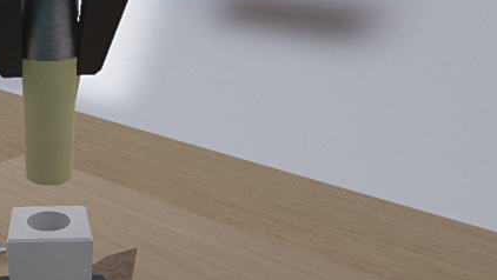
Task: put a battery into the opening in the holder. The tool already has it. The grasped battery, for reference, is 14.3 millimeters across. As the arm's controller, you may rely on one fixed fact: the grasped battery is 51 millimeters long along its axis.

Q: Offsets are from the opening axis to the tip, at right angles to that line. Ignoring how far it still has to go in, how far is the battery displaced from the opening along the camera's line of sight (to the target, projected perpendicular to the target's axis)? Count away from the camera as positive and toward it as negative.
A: -9.3 mm
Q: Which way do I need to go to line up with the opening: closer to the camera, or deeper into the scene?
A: Deeper into the scene.
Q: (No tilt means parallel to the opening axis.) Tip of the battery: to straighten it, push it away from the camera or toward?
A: Toward
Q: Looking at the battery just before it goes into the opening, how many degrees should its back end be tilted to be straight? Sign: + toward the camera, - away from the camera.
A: -6°
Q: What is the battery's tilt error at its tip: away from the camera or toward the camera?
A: The tip is off by 6° away from the camera.
